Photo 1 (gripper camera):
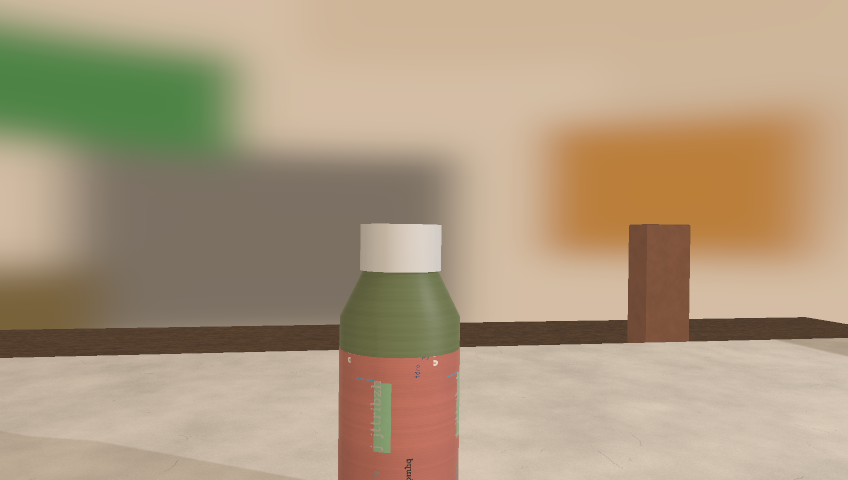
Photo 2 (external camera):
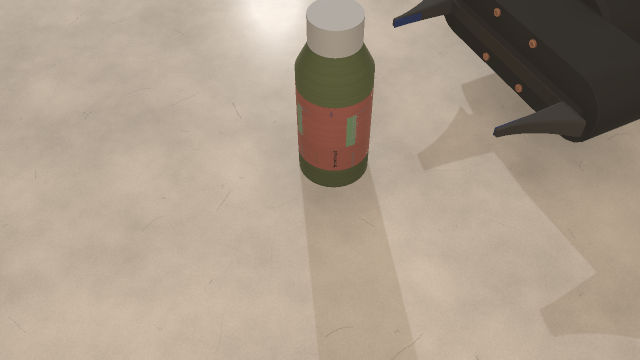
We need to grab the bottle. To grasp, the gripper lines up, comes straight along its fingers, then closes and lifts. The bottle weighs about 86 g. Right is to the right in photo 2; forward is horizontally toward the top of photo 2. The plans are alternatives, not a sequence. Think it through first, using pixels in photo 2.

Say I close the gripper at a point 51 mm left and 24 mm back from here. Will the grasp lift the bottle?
Open fingertips: [315, 48] and [402, 164]
Their height above the table: 42 mm
Way in: clear.
The fingers overlap it by 7 mm from their tips.
They meet a corner or a slope.
That's too steep for friction to hold.
Answer: No.

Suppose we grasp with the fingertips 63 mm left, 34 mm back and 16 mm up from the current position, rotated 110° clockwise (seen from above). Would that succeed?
Open fingertips: [233, 99] and [431, 85]
Their height above the table: 58 mm
Way in: clear.
The fingers overlap it by 18 mm from their tips.
Width at the pads: 40 mm
Once gripped, the pads press on it about 10° from head-on.
Weight: about 86 g
Center of mass: [334, 104]
The pads can hold that.
Answer: Yes

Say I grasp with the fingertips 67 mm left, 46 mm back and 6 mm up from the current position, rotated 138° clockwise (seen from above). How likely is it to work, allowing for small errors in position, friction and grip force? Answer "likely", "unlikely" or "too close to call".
Open fingertips: [238, 95] and [423, 149]
Their height above the table: 48 mm
Way in: clear.
The fingers overlap it by 5 mm from their tips.
They meet a corner or a slope.
That's too steep for friction to hold.
Answer: unlikely
